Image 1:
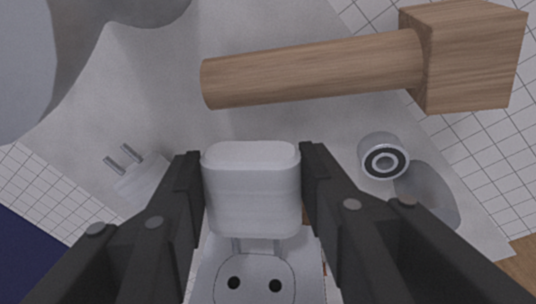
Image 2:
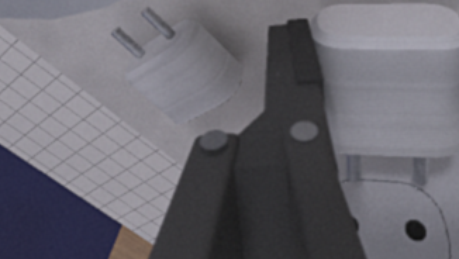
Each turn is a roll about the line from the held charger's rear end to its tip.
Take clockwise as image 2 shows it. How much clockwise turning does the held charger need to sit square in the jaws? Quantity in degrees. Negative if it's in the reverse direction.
-10

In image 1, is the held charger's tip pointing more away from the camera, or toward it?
Away

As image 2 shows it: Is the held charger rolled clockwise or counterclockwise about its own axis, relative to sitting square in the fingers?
Clockwise

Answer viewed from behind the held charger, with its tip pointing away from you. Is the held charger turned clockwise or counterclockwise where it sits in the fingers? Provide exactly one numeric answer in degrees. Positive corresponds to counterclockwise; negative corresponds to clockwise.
-10

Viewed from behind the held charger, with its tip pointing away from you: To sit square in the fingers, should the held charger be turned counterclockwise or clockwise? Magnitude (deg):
Counterclockwise, 10°
